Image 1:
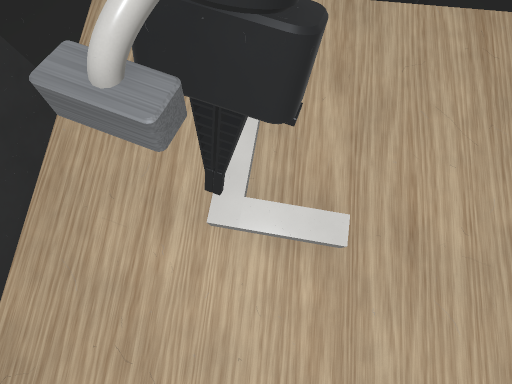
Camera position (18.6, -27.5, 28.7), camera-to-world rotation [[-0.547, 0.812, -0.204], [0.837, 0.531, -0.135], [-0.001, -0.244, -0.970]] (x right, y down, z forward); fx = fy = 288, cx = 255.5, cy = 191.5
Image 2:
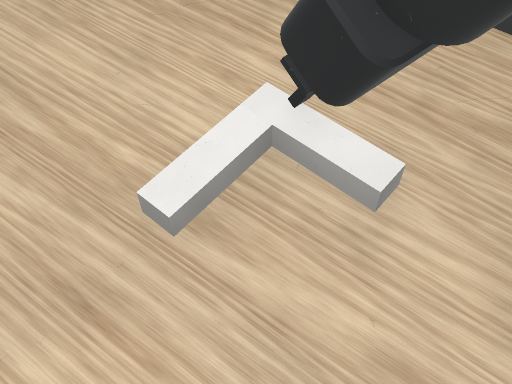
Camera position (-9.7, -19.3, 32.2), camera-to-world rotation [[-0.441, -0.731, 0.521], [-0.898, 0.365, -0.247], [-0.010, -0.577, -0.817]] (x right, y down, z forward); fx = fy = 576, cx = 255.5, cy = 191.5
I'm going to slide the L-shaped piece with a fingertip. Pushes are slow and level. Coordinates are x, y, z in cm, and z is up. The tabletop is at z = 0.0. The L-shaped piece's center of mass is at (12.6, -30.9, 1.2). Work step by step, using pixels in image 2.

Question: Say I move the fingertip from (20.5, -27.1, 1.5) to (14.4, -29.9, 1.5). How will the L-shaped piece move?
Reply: Center of mass: (268, 154)
Path: (175, 95) to (244, 138)
Looking along the push, its line passes 0.1 cm right of the center of mass.
That leaves almost no lever to turn it.
Answer: It slides along with almost no turn.
